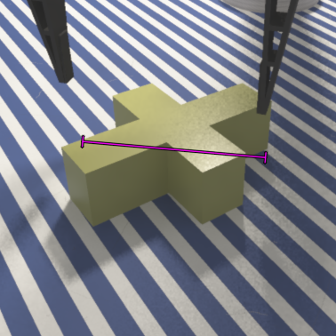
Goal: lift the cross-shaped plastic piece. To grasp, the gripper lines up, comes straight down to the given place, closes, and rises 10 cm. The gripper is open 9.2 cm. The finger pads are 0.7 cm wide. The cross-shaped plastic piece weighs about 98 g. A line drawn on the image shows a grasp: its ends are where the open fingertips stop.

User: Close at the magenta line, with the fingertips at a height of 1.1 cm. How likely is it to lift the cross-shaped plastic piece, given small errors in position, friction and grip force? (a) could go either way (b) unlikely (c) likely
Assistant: c
